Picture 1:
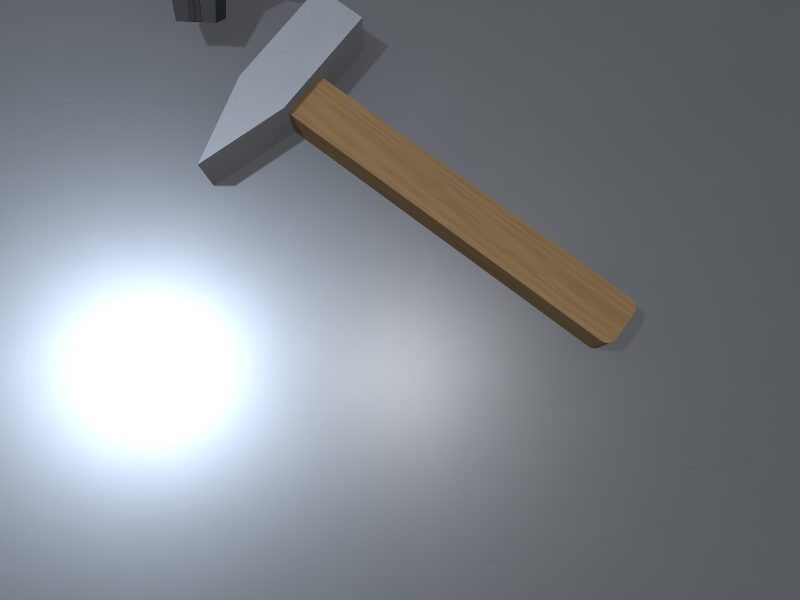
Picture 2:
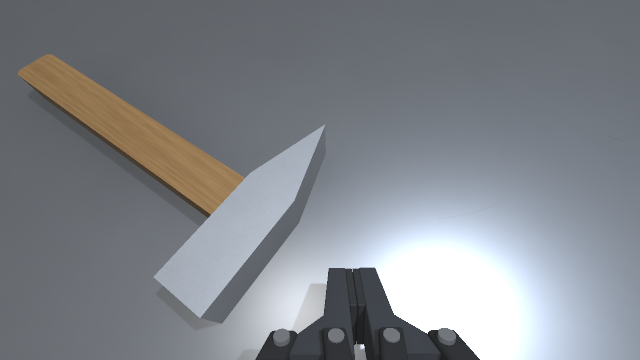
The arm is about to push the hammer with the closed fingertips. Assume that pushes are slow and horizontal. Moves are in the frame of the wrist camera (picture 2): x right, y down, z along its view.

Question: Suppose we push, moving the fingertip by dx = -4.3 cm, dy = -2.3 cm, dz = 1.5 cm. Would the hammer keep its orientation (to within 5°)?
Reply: Yes.
